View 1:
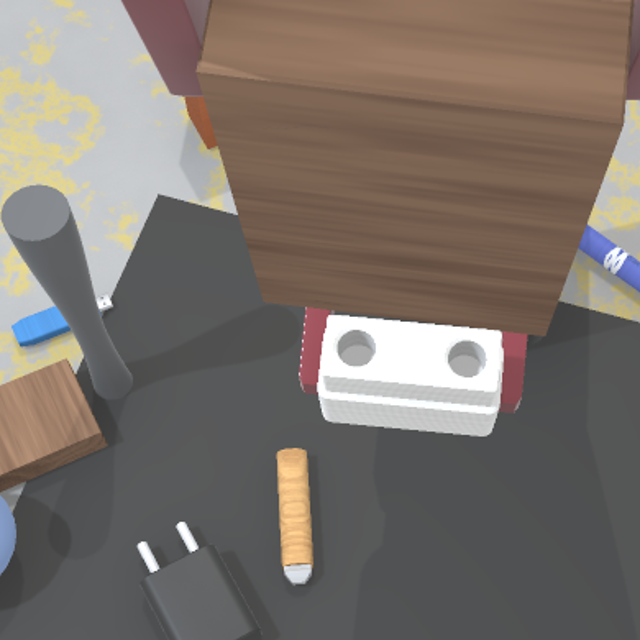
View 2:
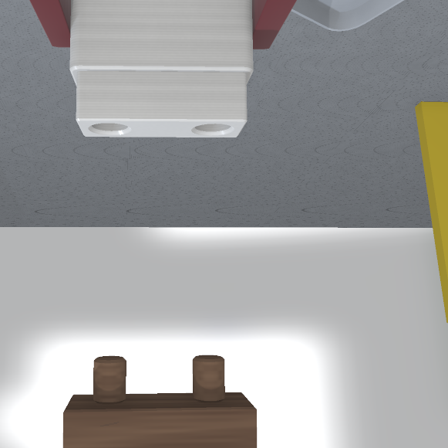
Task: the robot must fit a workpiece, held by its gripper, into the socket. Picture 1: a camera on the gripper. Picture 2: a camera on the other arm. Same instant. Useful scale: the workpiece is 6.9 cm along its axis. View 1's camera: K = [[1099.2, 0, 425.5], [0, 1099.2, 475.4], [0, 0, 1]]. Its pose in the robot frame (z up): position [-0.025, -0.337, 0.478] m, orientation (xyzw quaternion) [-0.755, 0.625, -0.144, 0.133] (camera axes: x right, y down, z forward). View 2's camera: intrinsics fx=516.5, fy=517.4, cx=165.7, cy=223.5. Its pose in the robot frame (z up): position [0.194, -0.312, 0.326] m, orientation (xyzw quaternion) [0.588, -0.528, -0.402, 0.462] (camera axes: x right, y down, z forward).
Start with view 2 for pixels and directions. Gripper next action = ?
Shift the workpiece 10.2 mm nearer to the camera. Then push it straight in.

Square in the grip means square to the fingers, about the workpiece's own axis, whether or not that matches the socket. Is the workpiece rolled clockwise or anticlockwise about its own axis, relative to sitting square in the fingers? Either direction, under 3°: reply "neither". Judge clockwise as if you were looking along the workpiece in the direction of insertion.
Clockwise
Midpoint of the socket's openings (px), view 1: [412, 352]
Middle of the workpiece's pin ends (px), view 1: [409, 298]
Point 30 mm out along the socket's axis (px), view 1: [414, 295]
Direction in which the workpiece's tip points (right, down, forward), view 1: [-0.03, 0.24, 0.97]
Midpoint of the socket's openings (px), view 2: [161, 129]
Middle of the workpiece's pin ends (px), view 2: [159, 357]
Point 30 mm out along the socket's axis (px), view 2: [161, 262]
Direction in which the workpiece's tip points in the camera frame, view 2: [0.00, -1.00, 0.10]
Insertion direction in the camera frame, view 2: [0.00, -1.00, 0.10]
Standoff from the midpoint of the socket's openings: 52.3 mm
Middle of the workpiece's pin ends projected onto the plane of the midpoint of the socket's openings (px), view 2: [159, 141]
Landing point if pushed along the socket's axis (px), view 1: [406, 398]
